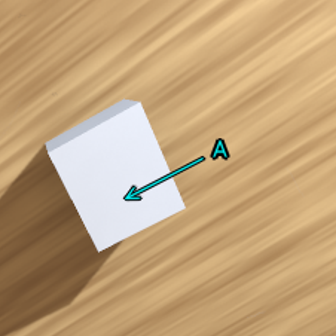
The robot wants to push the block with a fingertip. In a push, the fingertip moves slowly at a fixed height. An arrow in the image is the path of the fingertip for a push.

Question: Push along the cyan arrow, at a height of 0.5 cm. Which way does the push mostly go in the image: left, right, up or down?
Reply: left

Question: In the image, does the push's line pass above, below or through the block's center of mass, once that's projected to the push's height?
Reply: Below it

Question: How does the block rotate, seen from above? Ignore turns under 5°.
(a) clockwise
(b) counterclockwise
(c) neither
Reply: a
